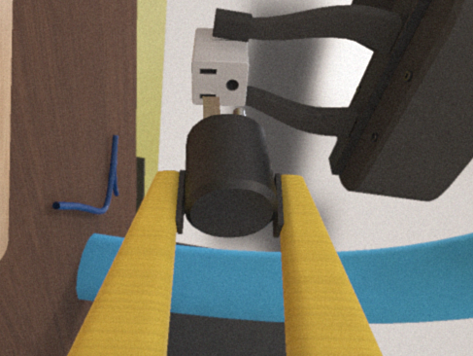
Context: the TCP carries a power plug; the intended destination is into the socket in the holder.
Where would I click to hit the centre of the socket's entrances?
[219, 84]

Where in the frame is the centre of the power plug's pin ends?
[223, 111]

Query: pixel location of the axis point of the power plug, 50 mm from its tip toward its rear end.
[231, 206]

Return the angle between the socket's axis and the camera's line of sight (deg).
31.4°

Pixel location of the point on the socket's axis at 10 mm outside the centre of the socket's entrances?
[219, 97]

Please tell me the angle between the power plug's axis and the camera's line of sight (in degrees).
35.0°

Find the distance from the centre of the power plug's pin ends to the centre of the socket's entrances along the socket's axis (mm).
29.4 mm

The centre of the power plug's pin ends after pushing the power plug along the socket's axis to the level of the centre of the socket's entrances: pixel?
[224, 72]

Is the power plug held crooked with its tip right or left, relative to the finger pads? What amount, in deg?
left, 3.1°

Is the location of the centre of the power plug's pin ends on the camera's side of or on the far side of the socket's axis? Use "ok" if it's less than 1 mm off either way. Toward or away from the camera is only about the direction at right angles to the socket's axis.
camera's side

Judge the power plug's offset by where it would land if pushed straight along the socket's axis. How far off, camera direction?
6.0 mm too close to the camera.

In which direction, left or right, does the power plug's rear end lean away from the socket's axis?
right

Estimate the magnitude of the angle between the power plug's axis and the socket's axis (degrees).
3.0°
